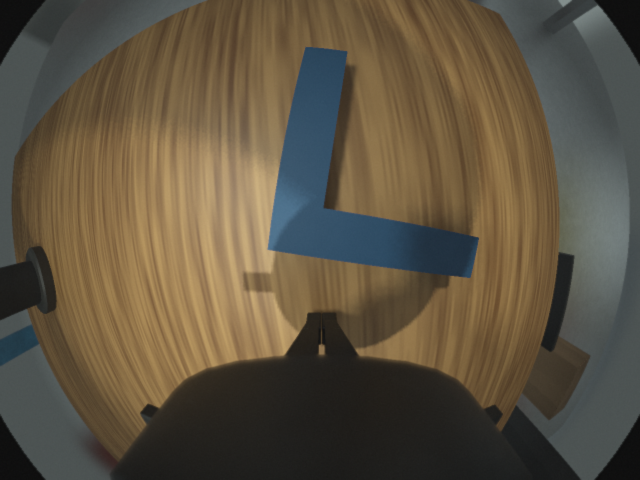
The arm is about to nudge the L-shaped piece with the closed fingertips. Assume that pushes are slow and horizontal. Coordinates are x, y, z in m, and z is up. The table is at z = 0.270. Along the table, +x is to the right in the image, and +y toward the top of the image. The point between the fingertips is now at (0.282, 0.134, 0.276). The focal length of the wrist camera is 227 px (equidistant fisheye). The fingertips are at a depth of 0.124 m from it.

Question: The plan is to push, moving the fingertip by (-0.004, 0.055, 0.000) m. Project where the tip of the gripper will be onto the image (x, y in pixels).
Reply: (315, 224)

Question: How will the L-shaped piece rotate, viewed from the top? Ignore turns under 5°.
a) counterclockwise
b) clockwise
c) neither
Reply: b
